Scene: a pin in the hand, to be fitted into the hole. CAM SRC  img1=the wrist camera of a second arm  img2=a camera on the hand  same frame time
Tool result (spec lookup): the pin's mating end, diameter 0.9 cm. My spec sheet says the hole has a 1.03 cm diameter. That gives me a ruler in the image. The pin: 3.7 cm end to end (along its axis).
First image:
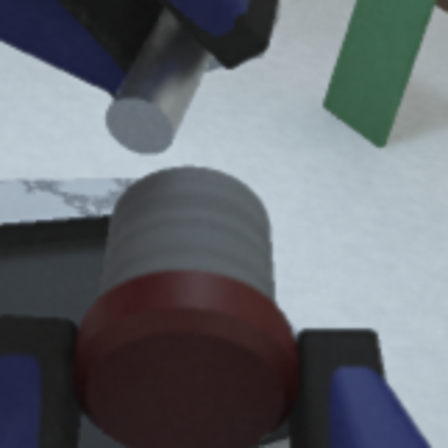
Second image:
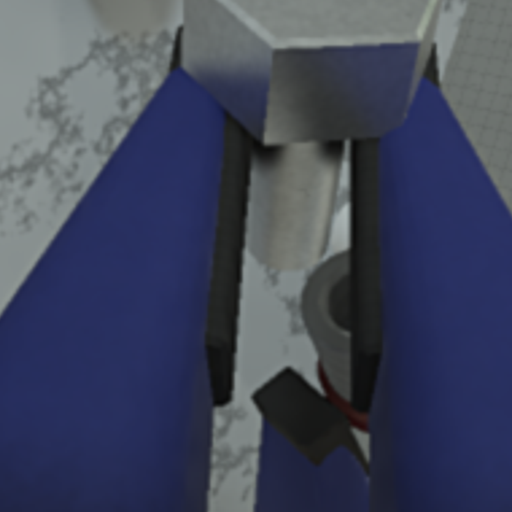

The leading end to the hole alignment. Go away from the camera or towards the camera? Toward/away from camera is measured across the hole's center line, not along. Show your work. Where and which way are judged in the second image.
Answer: The second image: leading end at (286, 238), hole at (366, 296)
The first image: leading end at (139, 127), hole at (190, 229)
Let g be the gap along the axis, d the offset away from the second image's camera, and s the offset to the right in the second image
s ≈ -6.3 mm
In the second image it looks 8.6 mm out along the axis: 0.55 g + 0.84 d + 0.04 s = 8.6
In the first image it looks 12.3 mm out along the axis: 0.62 g - 0.7 d + 0.34 s = 12.3
Solving: g = 20.2 mm, d = -2.7 mm
So: away
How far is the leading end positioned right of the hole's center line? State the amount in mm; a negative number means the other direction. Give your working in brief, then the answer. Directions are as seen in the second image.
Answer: Leading end at (286, 238), hole at (366, 296)
Gap along the axis ≈ 20.1 mm
Pushed straight in, it lands at (324, 329)
Its miss has a component of 50.8 px left
Scale that way ≈ 8.11 px/mm
Offset = 50.8 / 8.11 = 6.3 mm
So: -6.3
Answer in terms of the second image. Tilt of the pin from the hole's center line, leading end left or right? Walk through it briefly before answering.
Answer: Leading end at (286, 238)
30 mm back along its center line: (314, 25)
If it were straight, that would be at (209, 36)
The difference has a component of 103.5 px right
At about 11.48 px/mm, that's 103.5 / 11.48 = 9.0 mm
Its rear end leans asin(9.0 / 30) = 17° that way, so its leading end points left
So: left
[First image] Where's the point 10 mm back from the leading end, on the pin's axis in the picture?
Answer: (164, 78)
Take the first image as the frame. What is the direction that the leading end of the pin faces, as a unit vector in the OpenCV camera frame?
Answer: [-0.21, 0.62, -0.75]
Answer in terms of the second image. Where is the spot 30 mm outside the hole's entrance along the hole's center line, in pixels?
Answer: (316, 145)
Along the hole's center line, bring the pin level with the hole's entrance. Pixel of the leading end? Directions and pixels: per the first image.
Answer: (126, 229)
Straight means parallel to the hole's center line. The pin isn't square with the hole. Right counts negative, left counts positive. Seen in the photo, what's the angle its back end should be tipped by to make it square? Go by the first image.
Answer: 14°
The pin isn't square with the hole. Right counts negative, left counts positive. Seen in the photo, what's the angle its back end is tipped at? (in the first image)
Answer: -14°
